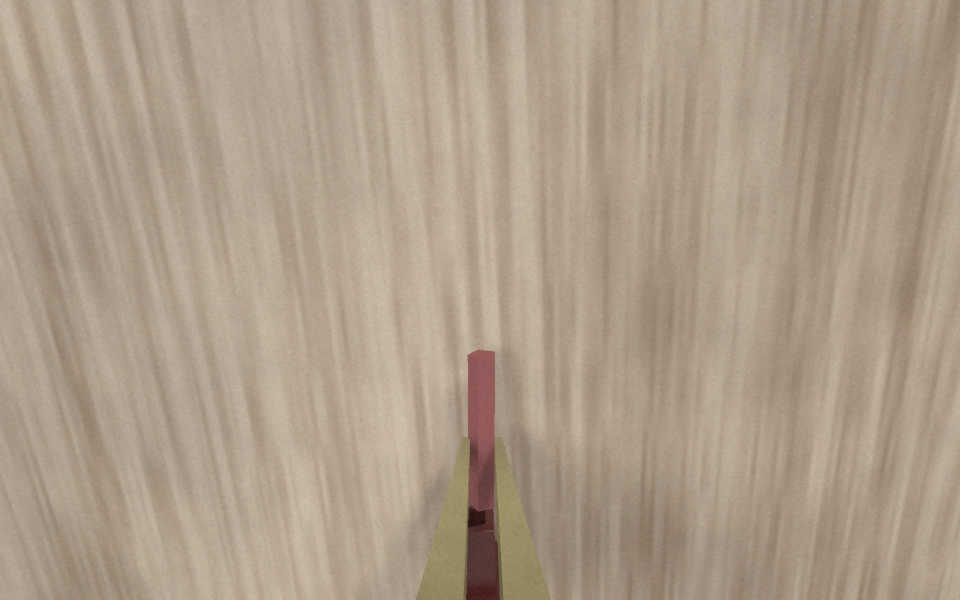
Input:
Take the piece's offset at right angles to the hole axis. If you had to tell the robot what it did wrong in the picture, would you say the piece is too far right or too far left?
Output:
I'd say it's too far right.
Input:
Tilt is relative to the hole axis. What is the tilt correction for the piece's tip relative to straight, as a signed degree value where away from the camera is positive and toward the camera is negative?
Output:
+2°
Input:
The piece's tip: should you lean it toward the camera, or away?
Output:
away
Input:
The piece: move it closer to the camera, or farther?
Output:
Farther
